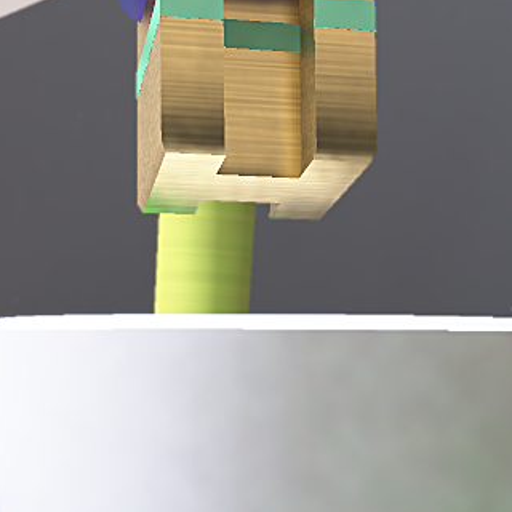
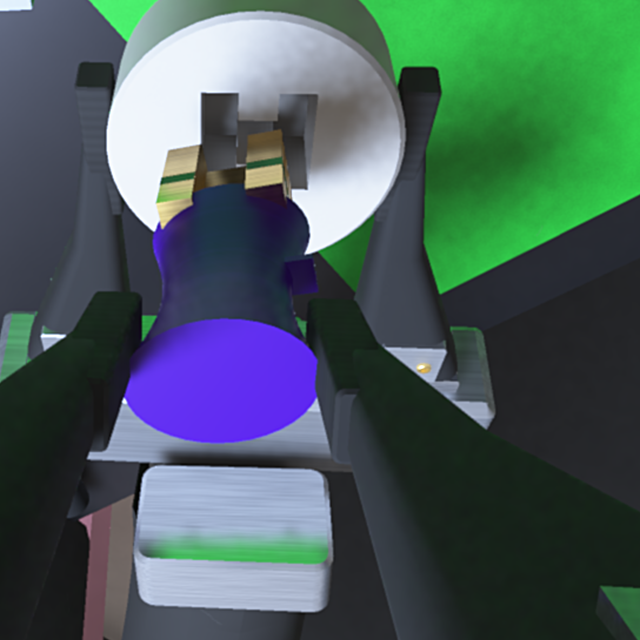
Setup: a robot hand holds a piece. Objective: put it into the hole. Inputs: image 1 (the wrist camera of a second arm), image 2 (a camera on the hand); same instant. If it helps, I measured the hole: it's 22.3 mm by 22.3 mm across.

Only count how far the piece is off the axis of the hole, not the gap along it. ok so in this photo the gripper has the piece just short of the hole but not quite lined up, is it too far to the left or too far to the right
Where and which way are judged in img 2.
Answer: too far to the left
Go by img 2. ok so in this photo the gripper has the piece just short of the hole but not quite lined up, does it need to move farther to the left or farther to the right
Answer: farther to the right
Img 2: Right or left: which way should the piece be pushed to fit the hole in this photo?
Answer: It should be pushed to the right.
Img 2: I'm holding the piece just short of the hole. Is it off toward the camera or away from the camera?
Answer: It's off away from the camera.
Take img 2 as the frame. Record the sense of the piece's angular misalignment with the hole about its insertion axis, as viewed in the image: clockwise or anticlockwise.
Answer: anticlockwise
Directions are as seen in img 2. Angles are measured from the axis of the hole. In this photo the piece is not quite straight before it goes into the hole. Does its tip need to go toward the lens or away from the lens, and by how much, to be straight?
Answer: Toward the lens, 10°
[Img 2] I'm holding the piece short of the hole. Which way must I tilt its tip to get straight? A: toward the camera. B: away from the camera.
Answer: A
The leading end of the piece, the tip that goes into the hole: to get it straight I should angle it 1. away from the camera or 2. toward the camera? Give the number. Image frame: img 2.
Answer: 2
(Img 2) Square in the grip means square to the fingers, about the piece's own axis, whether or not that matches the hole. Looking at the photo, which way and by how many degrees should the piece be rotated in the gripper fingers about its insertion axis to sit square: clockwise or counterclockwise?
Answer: clockwise, 13°
